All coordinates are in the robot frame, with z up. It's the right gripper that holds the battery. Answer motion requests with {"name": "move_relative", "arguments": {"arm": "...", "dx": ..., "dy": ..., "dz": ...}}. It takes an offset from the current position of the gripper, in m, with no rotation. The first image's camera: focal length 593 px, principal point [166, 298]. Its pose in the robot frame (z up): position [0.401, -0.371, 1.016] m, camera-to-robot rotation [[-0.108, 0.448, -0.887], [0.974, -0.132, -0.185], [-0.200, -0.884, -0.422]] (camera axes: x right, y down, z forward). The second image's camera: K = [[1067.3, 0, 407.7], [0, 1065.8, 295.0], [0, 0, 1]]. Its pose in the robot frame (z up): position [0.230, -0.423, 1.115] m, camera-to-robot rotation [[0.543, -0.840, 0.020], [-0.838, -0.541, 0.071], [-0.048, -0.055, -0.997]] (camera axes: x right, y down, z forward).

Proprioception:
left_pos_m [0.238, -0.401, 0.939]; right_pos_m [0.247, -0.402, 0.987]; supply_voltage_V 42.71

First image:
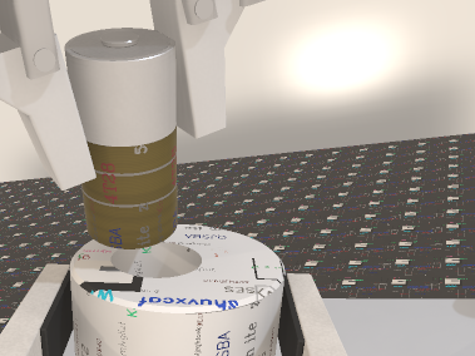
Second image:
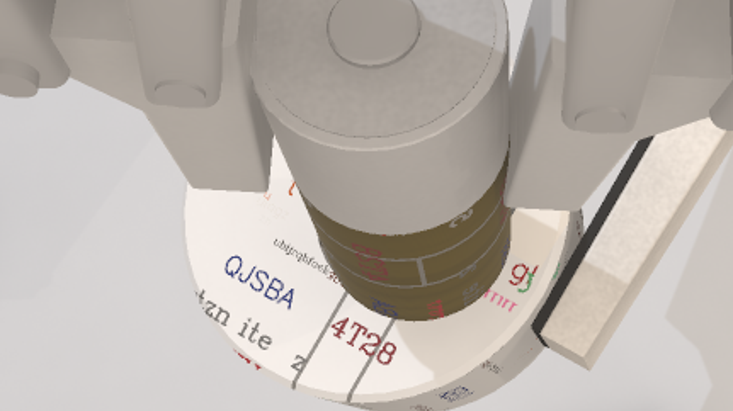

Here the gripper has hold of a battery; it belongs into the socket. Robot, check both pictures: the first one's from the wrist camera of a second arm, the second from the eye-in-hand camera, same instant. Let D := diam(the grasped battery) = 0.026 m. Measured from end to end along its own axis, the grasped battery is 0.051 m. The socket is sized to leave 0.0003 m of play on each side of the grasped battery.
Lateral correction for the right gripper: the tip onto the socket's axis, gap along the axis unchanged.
{"name": "move_relative", "arguments": {"arm": "right", "dx": 0.002, "dy": 0.007, "dz": -0.002}}
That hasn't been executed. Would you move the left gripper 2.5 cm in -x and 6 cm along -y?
{"name": "move_relative", "arguments": {"arm": "left", "dx": -0.025, "dy": -0.060, "dz": 0.000}}
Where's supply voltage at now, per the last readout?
42.71 V
